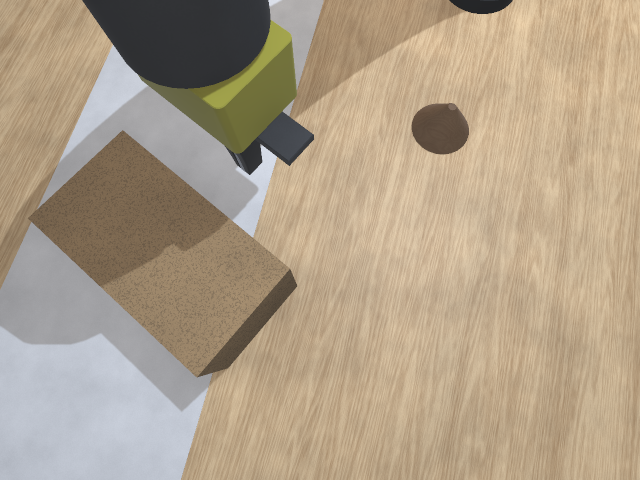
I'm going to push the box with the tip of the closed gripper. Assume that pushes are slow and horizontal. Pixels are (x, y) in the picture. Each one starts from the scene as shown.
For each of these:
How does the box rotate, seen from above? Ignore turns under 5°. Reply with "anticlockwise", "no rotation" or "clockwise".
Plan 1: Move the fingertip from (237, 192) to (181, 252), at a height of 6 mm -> anticlockwise
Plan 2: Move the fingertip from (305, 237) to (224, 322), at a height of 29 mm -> clockwise
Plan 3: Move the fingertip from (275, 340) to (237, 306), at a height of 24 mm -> no rotation
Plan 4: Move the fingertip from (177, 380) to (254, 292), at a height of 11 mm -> anticlockwise
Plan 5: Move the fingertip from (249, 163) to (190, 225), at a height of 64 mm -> no rotation
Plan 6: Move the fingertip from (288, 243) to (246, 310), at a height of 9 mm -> clockwise
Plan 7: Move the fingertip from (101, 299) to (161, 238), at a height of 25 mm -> clockwise
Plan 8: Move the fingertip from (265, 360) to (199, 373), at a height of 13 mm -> clockwise
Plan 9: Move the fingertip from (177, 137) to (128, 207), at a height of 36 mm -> anticlockwise
